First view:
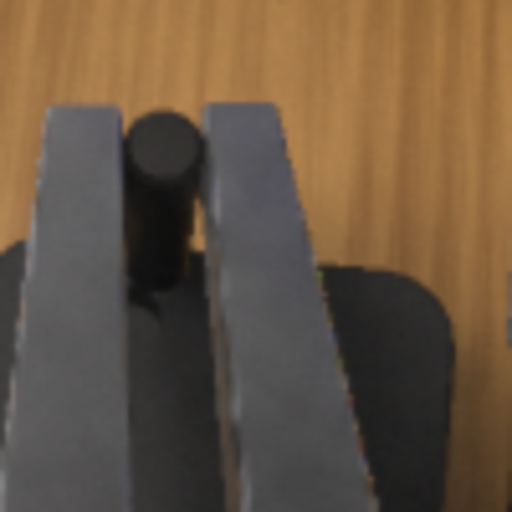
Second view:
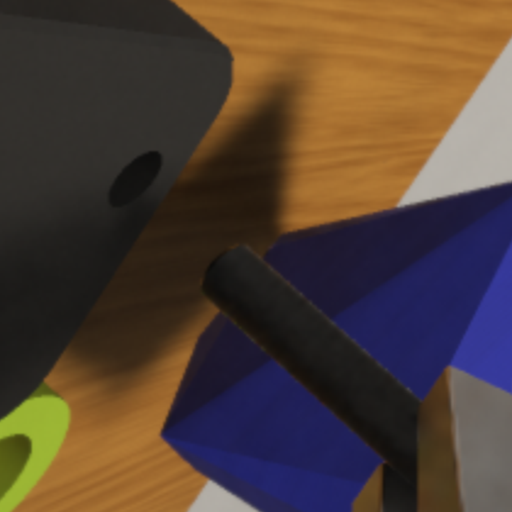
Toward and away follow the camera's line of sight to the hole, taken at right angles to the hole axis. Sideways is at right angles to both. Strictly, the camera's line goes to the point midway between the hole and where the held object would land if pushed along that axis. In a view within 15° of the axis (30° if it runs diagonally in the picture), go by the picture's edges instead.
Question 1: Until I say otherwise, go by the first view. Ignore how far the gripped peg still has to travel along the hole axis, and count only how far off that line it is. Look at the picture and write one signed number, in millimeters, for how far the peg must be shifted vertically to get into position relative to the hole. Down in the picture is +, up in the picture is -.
+3.1 mm
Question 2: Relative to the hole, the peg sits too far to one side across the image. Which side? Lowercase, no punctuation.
right
